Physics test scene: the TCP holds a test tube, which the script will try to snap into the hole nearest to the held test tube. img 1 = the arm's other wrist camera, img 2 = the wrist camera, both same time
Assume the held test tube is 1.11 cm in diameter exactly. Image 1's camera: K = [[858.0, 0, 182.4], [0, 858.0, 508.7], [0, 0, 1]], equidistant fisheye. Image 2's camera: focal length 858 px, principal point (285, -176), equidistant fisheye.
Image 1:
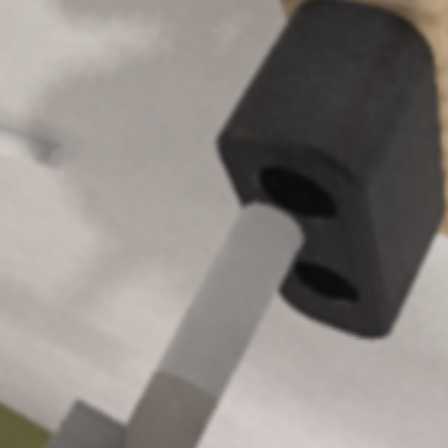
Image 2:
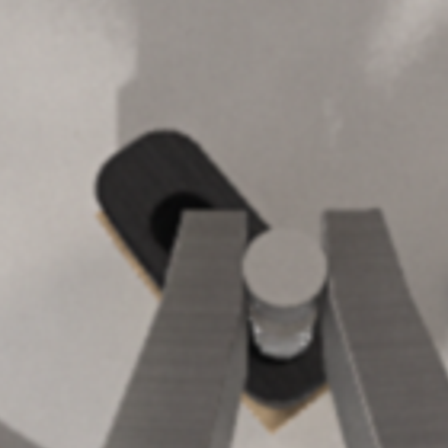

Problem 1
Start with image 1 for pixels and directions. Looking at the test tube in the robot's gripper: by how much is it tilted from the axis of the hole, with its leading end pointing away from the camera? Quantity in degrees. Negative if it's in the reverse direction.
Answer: 0
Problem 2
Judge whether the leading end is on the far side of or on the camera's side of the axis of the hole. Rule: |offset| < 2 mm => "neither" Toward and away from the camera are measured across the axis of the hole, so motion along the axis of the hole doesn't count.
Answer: neither
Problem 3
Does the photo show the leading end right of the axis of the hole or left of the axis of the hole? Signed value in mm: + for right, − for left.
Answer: -1.2
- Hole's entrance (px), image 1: (296, 195)
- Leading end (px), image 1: (273, 222)
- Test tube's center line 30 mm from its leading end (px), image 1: (189, 381)
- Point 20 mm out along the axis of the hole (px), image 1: (243, 293)
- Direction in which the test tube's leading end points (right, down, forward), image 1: [0.45, -0.89, 0.08]
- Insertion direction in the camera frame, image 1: [0.46, -0.89, 0.08]
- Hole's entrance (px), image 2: (275, 331)
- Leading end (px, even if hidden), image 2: (282, 331)
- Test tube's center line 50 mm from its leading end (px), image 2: (284, 284)
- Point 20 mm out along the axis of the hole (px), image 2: (275, 317)
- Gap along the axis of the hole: 7.0 mm
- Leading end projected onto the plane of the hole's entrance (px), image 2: (282, 335)
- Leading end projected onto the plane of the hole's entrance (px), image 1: (291, 188)
